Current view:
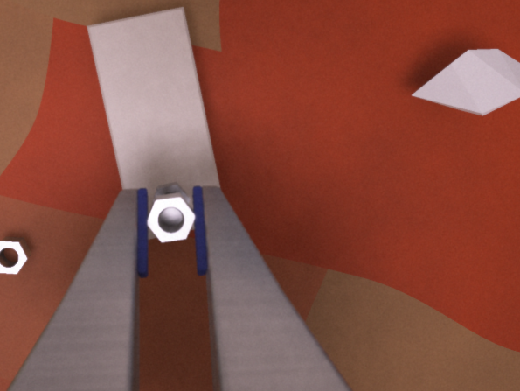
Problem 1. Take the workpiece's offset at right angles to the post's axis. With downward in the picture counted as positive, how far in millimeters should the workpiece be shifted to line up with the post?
+1.7 mm
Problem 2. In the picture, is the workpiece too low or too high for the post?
It's too high in the picture.
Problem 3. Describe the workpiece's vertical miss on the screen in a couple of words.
Too far up
